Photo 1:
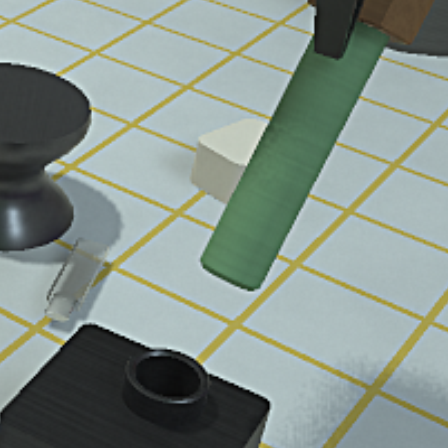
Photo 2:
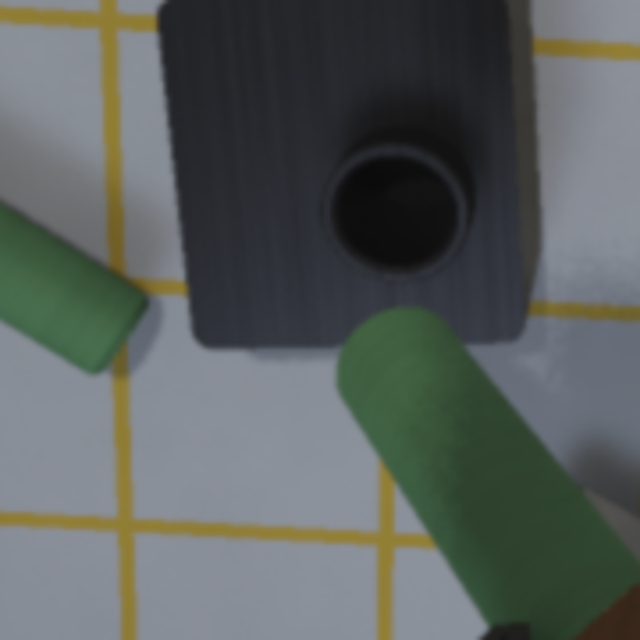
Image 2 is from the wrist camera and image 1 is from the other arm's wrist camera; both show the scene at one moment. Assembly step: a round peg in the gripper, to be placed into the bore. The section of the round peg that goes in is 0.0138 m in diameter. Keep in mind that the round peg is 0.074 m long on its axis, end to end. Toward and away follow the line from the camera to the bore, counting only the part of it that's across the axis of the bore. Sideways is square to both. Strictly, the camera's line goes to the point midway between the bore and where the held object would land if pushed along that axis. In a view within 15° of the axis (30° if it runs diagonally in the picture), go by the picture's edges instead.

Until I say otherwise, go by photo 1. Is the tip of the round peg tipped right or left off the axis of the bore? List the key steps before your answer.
Tip at (227,278)
50 mm back along its center line: (339,59)
If it were straight, that would be at (280,63)
The difference has a component of 60.1 px right
At about 5.3 px/mm, that's 60.1 / 5.3 = 11.3 mm
Its tail end leans asin(11.3 / 50) = 13° that way, so its tip points left
=> left
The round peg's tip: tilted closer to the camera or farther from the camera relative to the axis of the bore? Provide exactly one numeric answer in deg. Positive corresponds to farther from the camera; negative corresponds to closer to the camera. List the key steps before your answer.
If it were straight, the round peg would be seen about 56° from end-on
It's seen about 83° from end-on
Its tail end leans 83 - 56 = 27° farther from the camera, so its tip points closer to the camera
=> -27
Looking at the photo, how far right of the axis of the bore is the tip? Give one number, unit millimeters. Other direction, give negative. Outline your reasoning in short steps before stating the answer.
Tip at (227,278), bore at (168,373)
Gap along the axis ≈ 27.1 mm
Pushed straight in, it lands at (202,377)
Its miss has a component of 34.0 px right
Scale that way ≈ 4.6 px/mm
Offset = 34.0 / 4.6 = 7.4 mm
=> 7.4
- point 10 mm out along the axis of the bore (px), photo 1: (176,338)
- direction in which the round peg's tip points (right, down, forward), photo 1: [-0.40, 0.89, 0.20]
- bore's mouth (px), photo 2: (394,215)
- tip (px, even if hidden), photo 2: (392,358)
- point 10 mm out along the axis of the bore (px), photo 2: (381,244)
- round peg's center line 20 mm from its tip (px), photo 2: (460,452)
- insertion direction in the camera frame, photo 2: [0.00, -0.27, 0.96]
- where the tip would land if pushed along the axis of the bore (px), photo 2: (428,263)
